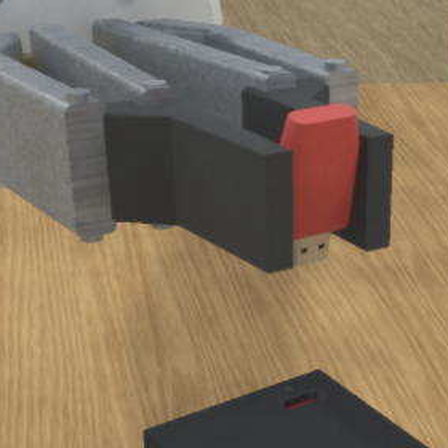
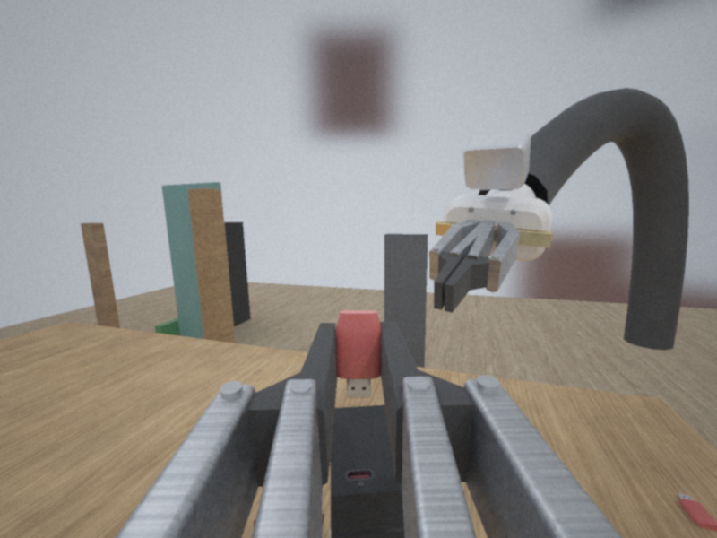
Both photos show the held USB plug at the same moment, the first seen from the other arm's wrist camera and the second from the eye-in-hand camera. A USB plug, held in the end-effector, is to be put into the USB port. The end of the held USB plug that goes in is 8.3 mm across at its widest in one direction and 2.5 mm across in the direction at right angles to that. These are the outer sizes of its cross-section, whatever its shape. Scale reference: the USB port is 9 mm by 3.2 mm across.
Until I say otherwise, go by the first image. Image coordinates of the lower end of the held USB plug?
x=307, y=260

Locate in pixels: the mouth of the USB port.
x=301, y=400

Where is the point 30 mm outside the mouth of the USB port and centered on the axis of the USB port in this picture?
x=307, y=262

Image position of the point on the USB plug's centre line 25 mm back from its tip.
x=320, y=133

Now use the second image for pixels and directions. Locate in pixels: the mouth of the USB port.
x=359, y=474

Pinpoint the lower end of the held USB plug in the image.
x=358, y=396

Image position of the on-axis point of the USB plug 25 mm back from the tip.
x=358, y=322

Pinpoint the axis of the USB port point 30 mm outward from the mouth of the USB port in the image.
x=358, y=397

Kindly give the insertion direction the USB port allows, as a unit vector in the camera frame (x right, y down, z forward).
[0.02, 0.98, 0.19]

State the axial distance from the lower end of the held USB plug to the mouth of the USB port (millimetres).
30 mm

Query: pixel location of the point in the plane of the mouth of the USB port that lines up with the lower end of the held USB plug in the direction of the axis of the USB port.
x=359, y=474

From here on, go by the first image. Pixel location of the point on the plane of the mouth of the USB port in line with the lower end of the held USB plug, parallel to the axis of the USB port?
x=301, y=400

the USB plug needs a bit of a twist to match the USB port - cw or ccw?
ccw

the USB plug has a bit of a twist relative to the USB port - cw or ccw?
cw

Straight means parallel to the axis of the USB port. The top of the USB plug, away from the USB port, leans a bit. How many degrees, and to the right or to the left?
3° to the right

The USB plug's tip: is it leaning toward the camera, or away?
away

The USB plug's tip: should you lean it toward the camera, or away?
toward

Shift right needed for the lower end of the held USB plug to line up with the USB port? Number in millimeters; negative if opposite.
0

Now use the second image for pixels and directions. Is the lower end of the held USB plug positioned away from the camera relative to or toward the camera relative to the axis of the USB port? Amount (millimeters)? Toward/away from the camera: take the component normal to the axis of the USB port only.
0 mm
